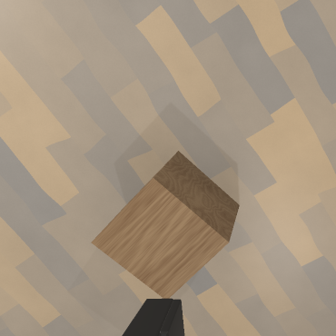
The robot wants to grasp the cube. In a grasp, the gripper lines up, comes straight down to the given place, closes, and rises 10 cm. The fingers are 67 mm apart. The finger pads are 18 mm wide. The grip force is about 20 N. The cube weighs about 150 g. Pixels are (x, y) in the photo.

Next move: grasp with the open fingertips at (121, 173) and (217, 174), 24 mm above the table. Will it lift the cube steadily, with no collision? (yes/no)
no
